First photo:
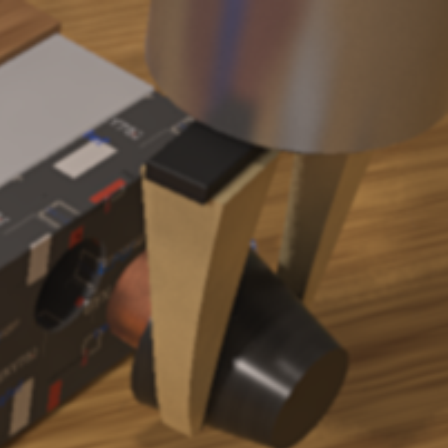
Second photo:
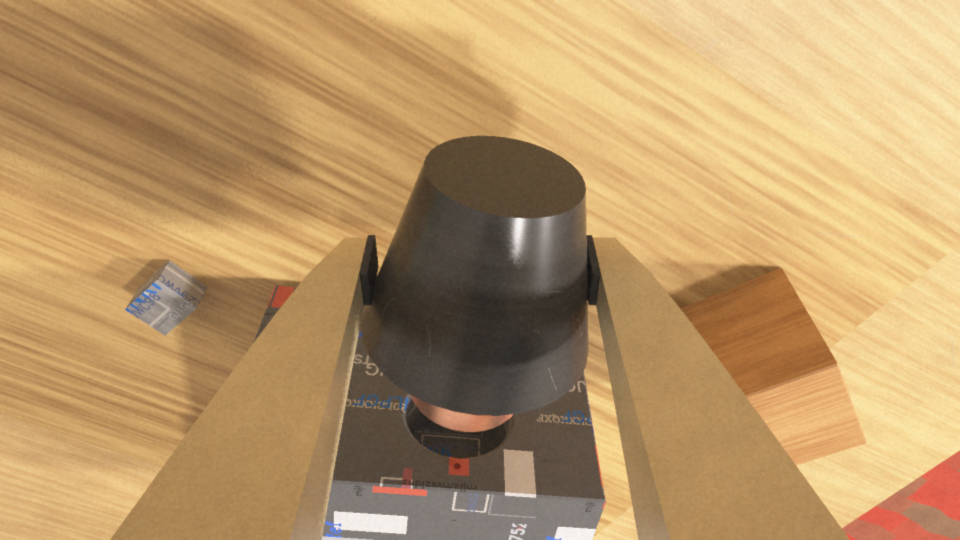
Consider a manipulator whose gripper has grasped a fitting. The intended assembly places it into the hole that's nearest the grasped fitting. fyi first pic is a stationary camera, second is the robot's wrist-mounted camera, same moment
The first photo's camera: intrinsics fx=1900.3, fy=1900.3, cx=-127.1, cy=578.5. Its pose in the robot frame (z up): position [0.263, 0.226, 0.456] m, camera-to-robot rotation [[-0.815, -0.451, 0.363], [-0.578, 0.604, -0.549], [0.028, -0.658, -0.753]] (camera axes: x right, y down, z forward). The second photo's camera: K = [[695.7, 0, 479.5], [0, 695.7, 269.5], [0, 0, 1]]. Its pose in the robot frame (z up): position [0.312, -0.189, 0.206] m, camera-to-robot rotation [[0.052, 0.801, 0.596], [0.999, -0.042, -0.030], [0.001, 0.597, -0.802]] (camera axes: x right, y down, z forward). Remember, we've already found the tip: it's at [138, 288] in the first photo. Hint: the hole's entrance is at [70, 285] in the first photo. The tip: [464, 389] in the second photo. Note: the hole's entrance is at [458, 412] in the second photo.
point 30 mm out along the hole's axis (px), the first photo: [142, 331]
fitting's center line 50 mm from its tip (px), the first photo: [264, 370]
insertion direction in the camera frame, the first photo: [-0.71, -0.55, 0.45]
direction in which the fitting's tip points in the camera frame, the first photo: [-0.69, -0.56, 0.46]
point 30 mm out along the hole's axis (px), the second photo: [469, 342]
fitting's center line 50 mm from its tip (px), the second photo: [493, 239]
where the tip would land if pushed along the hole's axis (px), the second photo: [455, 449]
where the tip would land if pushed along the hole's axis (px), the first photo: [76, 250]
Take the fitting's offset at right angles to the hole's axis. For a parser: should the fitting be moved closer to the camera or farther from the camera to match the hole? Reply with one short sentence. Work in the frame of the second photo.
It should be moved farther from the camera.
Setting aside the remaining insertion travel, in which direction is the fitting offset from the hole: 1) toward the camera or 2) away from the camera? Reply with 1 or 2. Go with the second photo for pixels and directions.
1
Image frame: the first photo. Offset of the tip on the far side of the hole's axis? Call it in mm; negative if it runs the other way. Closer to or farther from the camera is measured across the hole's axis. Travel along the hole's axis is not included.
-10
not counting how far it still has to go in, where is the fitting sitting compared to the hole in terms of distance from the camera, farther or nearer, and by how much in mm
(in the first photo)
nearer, 10 mm
